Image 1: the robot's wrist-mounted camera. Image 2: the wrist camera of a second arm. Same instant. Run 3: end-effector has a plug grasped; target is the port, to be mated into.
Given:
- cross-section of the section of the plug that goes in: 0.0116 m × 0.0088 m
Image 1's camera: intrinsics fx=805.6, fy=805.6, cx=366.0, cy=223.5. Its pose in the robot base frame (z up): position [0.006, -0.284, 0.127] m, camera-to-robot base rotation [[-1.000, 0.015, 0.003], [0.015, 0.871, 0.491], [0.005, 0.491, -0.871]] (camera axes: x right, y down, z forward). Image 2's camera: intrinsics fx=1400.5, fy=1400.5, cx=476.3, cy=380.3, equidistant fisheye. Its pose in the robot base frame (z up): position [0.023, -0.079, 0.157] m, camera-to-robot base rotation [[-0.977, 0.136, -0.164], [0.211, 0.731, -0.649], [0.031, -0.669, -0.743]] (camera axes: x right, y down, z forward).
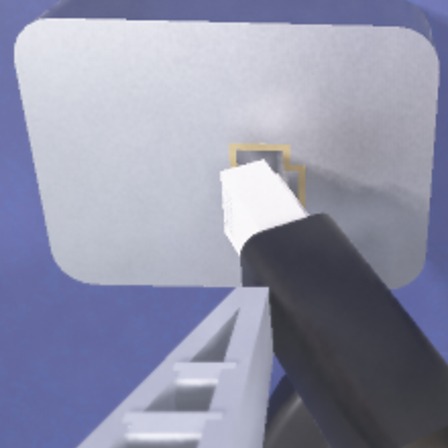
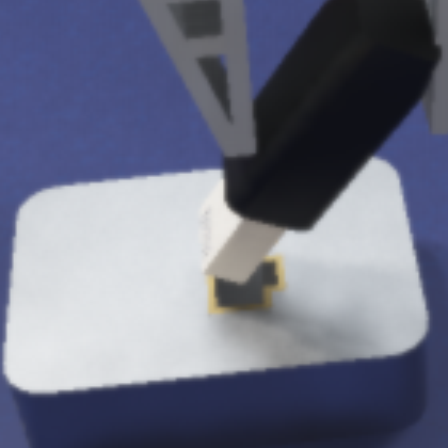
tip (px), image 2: (220, 246)
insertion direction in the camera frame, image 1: [0.00, -0.49, 0.87]

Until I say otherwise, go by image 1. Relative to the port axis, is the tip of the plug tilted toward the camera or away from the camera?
toward

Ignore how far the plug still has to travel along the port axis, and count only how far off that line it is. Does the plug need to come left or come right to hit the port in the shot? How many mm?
Right, 2.2 mm

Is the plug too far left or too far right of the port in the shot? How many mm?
Left, 2.2 mm
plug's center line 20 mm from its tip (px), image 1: (303, 282)
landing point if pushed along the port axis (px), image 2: (224, 273)
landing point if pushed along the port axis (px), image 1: (247, 180)
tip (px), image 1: (243, 196)
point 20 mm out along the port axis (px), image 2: (225, 170)

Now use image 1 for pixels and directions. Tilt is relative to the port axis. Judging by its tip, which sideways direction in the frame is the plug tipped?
Left

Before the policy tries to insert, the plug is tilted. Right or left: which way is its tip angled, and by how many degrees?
Left, 31.6 degrees
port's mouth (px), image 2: (238, 276)
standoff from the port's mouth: 5.3 mm
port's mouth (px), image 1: (261, 186)
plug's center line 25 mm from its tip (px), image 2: (300, 142)
